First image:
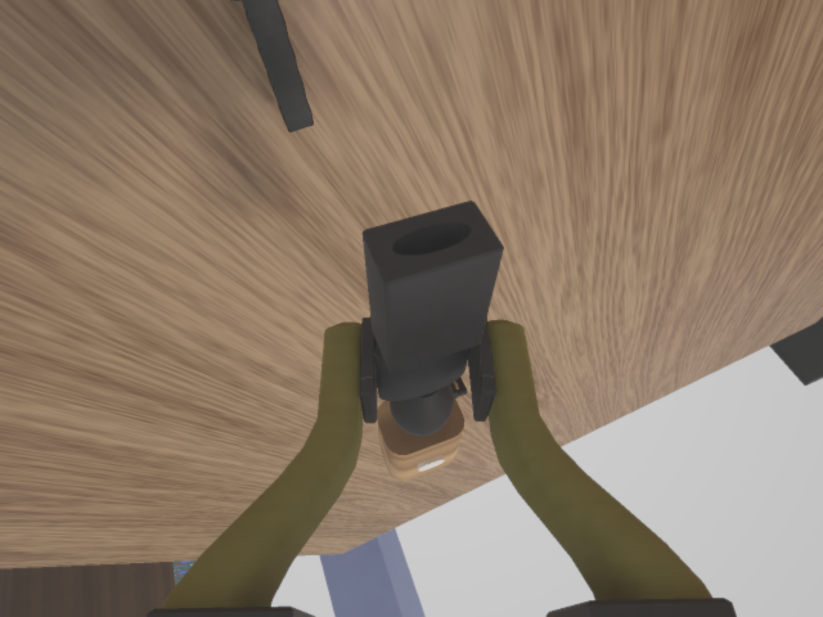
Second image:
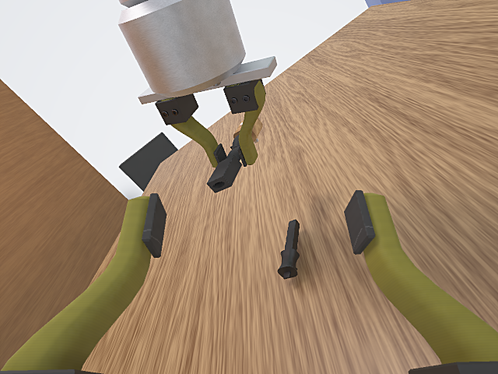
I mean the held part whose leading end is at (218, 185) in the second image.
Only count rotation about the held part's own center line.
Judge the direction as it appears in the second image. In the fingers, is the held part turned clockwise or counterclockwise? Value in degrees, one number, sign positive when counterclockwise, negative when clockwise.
20

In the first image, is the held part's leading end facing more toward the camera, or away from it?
toward

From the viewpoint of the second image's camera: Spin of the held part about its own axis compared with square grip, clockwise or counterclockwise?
counterclockwise
